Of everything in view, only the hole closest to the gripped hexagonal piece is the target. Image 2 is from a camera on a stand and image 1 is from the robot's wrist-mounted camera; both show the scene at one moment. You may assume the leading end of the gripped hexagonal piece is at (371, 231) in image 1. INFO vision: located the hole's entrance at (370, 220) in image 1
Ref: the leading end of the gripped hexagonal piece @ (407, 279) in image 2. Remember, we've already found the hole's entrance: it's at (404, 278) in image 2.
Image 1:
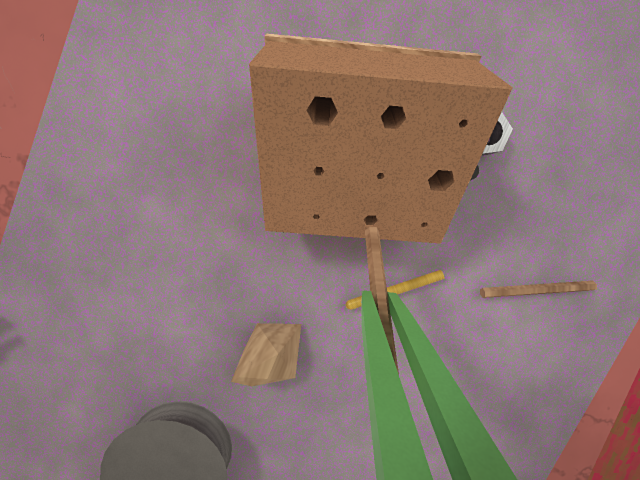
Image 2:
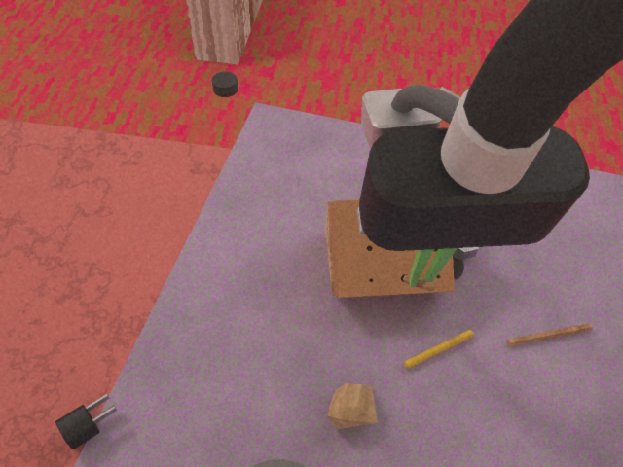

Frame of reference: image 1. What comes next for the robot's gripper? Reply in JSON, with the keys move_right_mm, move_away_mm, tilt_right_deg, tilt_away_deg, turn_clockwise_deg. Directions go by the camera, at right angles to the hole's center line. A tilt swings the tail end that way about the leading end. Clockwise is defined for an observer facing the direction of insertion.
{"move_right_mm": 0.0, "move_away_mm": -0.1, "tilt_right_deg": 0, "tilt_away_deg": 0, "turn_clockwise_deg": 0}
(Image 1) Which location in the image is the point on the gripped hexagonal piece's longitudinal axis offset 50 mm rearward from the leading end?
(381, 313)
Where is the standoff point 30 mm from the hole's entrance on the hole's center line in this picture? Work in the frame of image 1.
(375, 261)
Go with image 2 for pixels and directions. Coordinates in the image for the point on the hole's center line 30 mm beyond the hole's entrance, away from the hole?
(412, 280)
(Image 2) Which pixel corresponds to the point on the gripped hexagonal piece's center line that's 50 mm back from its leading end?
(421, 283)
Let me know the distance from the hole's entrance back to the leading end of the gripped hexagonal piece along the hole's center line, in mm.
8.7 mm
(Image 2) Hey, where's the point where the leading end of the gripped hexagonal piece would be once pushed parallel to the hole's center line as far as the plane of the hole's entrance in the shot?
(404, 278)
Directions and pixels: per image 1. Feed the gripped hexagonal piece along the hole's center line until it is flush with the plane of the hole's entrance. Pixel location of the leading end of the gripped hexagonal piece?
(370, 221)
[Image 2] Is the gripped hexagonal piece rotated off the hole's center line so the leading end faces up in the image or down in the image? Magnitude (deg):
0°
